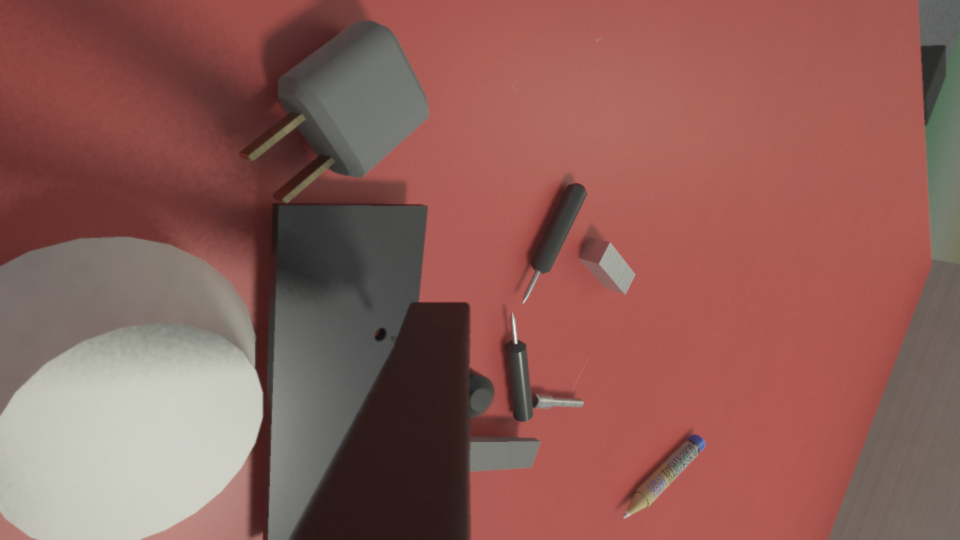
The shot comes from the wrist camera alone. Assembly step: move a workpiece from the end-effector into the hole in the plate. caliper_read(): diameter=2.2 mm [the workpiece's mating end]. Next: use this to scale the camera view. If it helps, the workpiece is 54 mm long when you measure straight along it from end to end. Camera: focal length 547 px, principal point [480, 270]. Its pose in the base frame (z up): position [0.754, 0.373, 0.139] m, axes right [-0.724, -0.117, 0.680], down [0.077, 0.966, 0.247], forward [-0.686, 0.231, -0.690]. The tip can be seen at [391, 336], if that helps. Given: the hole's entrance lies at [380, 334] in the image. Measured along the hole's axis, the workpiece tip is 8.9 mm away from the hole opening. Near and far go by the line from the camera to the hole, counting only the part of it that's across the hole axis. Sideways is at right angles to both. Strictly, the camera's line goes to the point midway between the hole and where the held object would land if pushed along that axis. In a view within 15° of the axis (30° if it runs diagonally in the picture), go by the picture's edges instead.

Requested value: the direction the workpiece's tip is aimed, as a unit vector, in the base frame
[-0.26, 0.13, -0.96]
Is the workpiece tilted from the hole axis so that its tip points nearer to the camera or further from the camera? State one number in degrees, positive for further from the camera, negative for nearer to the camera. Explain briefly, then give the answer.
If it were straight, the workpiece would be seen about 41° from end-on
It's seen about 24° from end-on
Its rear end leans 41 - 24 = 17° nearer to the camera, so its tip points further from the camera
So: 17
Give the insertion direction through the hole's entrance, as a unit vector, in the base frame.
[0.00, 0.00, -1.00]
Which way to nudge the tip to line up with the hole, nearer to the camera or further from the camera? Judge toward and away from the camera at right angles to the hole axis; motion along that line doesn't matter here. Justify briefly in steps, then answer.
Tip at [391, 336], hole at [380, 334]
Gap along the axis ≈ 8.9 mm
Pushed straight in, it lands at [374, 326]
Its miss has a component of 9.9 px nearer to the camera
Scale that way ≈ 2.59 px/mm
Offset = 9.9 / 2.59 = 3.8 mm
So: Further
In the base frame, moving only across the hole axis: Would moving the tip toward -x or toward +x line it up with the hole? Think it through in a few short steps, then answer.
Move toward the bottom of the picture ≈ 1.0 mm, along [0.55, 0.83, 0.00]
Move further from the camera ≈ 3.8 mm, along [-0.83, 0.55, 0.00]
x: 1.0 × 0.55 + 3.8 × -0.83 = -2.6 mm
So: -x
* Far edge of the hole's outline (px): [385, 337]
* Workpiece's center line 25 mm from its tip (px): [425, 360]
